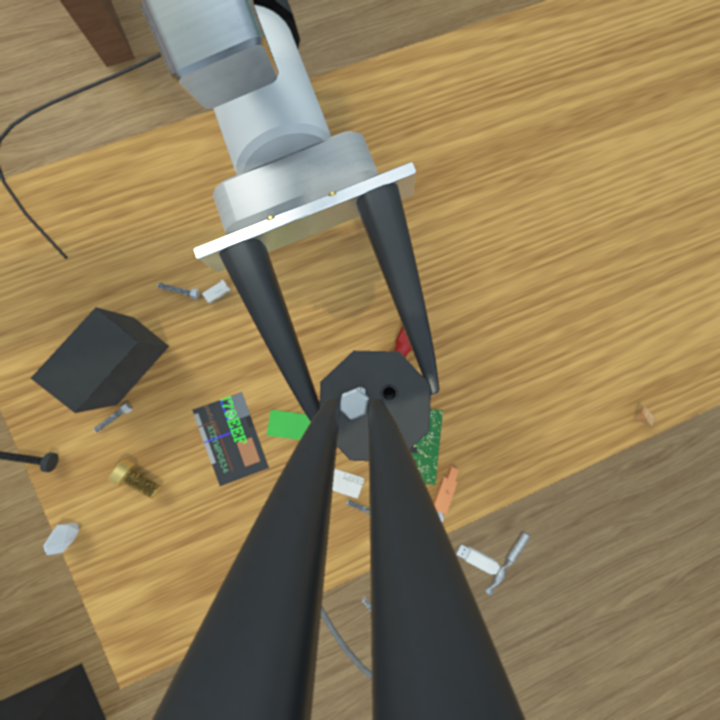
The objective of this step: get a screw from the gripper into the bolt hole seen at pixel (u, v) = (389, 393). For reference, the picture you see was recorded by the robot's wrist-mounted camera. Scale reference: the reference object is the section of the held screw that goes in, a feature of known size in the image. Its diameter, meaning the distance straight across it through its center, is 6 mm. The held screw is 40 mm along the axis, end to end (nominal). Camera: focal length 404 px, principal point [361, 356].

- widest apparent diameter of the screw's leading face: 13 px
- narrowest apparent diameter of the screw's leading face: 13 px
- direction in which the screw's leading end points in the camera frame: [0.05, -0.01, 1.00]
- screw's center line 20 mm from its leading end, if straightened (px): [357, 398]
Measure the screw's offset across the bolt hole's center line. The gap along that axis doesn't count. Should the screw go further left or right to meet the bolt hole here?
right
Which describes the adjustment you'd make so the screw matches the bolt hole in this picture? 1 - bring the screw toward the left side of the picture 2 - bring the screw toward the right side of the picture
2
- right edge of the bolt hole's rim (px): [396, 393]
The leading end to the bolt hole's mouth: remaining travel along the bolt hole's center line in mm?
Hard to tell when looking along the axis: about 0 to 8 mm. A side view would settle it.
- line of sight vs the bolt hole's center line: 6°
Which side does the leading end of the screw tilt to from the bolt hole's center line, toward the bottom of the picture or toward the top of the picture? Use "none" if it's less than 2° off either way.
none
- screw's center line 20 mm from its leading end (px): [357, 398]
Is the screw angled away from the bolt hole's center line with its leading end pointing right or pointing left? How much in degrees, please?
1° right
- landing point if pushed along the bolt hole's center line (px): [360, 393]
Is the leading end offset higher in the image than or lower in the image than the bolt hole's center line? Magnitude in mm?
0.2 mm higher
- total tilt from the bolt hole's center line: 1°
